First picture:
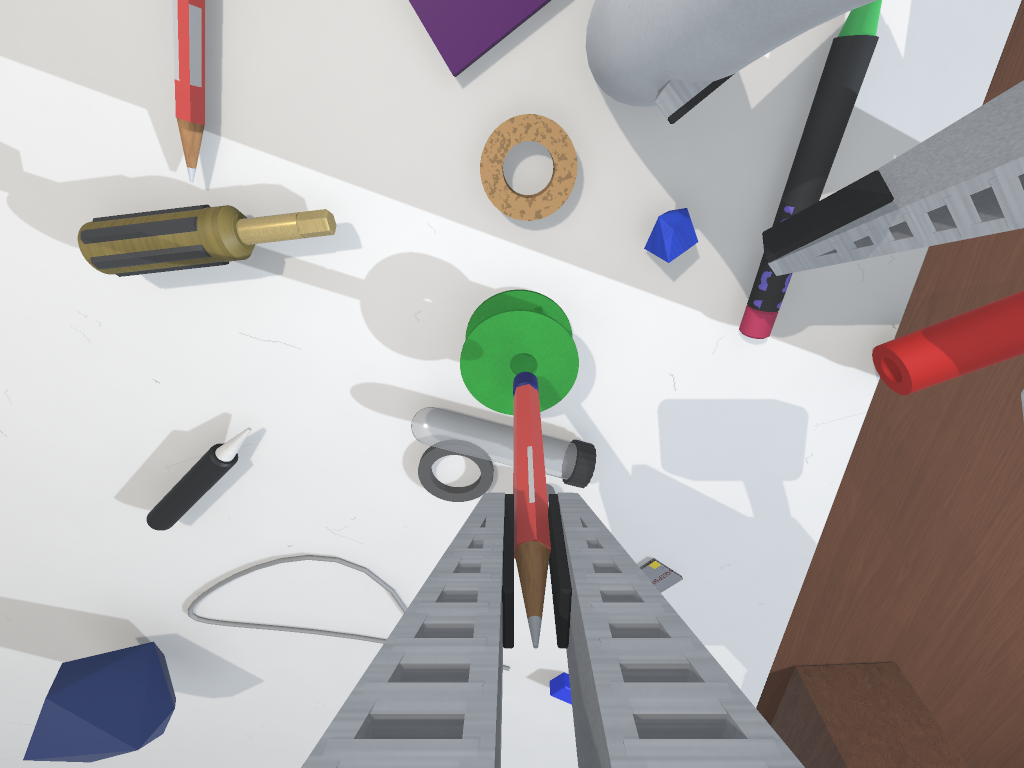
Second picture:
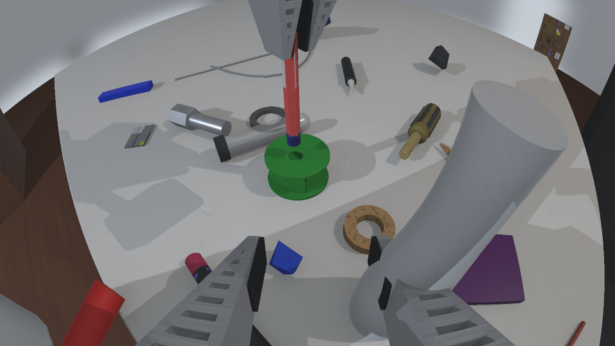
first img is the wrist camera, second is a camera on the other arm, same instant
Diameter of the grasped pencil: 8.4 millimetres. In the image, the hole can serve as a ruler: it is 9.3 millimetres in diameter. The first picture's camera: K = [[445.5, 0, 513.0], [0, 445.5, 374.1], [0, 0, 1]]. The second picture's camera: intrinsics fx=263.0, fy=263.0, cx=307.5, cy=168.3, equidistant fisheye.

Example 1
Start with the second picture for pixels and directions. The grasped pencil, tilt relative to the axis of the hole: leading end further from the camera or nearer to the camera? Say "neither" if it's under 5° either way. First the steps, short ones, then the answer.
If it were straight, the grasped pencil would be seen about 50° from end-on
It's seen about 50° from end-on
Its rear end leans 50 - 50 = 0°
Final answer: neither
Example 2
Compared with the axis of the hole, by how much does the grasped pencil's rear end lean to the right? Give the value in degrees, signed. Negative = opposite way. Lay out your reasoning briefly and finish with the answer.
Leading end at (294, 143)
50 mm back along its center line: (290, 69)
If it were straight, that would be at (290, 69)
The difference has a component of 0.0 px to the left
At about 1.97 px/mm, that's 0.0 / 1.97 = 0.0 mm
Its rear end leans asin(0.0 / 50) = 0° that way
Final answer: 0
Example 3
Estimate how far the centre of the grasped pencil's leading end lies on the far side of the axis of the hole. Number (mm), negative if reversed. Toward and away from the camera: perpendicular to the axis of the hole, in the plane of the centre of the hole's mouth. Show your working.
The second picture: leading end at (294, 143), hole at (296, 154)
The first picture: leading end at (525, 380), hole at (522, 365)
Let g be the gap along the axis, d the offset away from the second picture's camera, and s the offset to the right in the second picture
s ≈ -0.9 mm
In the second picture it looks 7.1 mm out along the axis: 0.74 g + 0.68 d = 7.1
In the first picture it looks 0.8 mm across the axis (right is positive): -0.69 d - 0.72 s = 0.8
Solving: g = 9.8 mm, d = -0.2 mm
Final answer: -0.2
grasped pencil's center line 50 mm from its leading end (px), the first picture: (529, 484)
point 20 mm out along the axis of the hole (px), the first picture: (523, 395)
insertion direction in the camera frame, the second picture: [0.01, 0.70, 0.72]
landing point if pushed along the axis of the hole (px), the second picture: (294, 155)
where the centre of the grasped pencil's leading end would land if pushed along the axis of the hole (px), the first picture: (524, 367)
